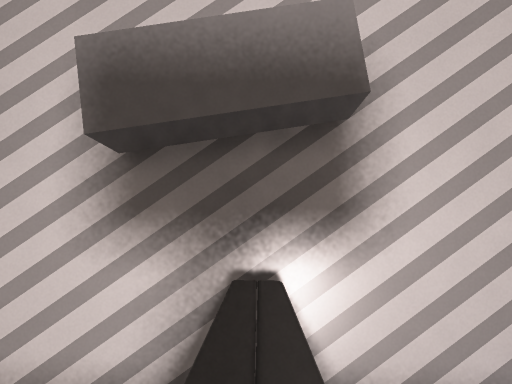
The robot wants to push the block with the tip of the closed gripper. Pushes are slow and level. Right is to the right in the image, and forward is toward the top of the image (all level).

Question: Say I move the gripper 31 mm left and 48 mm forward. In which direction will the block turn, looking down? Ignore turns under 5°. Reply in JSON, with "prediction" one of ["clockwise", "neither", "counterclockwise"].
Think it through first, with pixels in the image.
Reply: The push goes from [257, 291] to [145, 112].
In the image, it goes mostly up.
The center of mass is at [224, 81]. Projected to the push's height, it's at [226, 89].
The push's line passes left of the center of mass.
Pushing up, left of the center of mass, turns it clockwise.
Answer: {"prediction": "clockwise"}

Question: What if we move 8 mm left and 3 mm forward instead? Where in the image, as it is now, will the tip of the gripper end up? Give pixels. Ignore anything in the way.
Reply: [227, 277]
